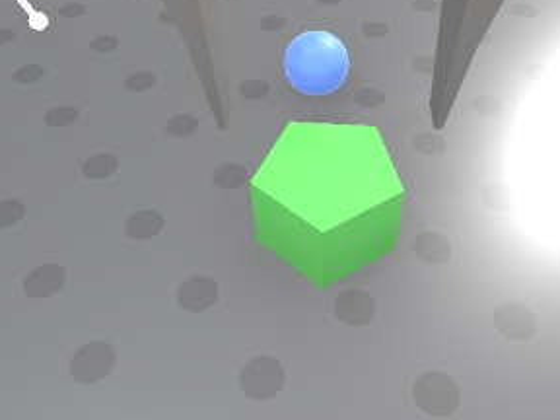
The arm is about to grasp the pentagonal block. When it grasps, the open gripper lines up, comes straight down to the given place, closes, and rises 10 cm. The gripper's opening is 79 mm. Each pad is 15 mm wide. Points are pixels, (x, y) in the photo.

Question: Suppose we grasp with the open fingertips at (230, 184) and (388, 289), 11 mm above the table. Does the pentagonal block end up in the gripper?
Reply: Yes.
